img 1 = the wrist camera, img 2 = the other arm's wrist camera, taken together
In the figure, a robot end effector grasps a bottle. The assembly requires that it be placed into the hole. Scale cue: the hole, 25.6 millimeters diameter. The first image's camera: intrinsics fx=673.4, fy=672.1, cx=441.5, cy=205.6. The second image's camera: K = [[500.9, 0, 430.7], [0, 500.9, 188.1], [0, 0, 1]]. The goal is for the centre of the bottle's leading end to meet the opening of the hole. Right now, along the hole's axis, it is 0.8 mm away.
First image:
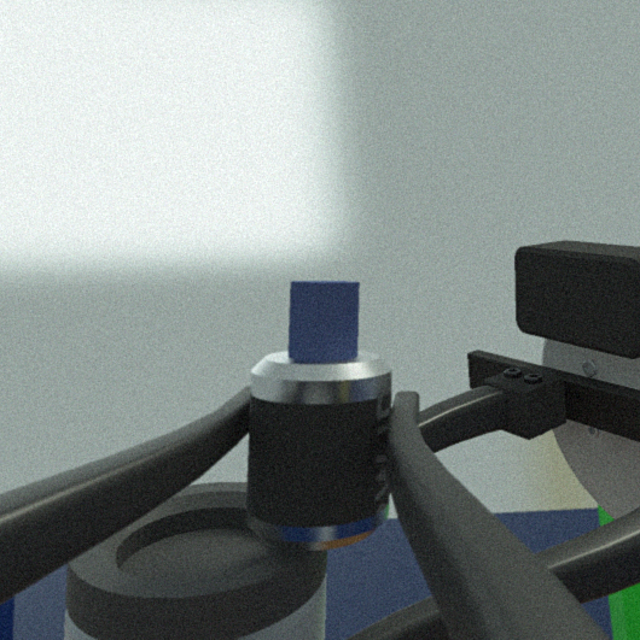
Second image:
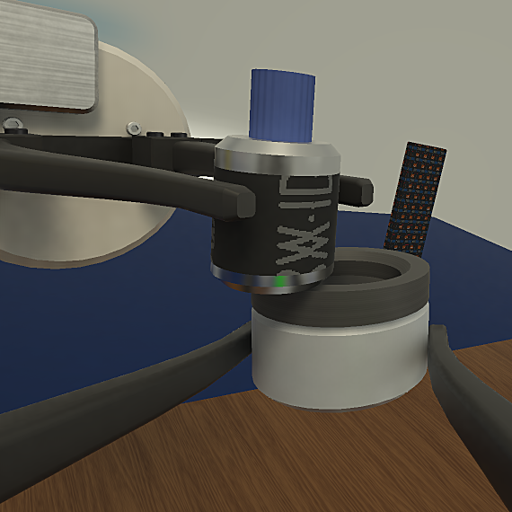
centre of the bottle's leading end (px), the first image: [318, 526]
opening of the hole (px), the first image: [205, 529]
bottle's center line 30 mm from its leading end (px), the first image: [323, 334]
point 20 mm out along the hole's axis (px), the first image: [210, 401]
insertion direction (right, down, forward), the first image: [-0.03, 1.00, -0.02]
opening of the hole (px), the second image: [343, 265]
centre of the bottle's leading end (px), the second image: [273, 277]
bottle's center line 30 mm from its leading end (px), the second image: [281, 120]
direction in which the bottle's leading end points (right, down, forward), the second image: [-0.09, 0.99, 0.13]
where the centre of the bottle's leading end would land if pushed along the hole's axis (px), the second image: [273, 281]
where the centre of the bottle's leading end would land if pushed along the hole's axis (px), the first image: [318, 531]

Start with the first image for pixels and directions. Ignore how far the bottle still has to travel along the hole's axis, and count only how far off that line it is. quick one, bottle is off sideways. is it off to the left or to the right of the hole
to the right

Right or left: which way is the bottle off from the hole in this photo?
It's off to the right.

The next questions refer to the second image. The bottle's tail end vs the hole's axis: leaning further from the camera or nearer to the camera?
nearer

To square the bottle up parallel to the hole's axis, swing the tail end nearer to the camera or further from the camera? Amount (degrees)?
further, 3 degrees
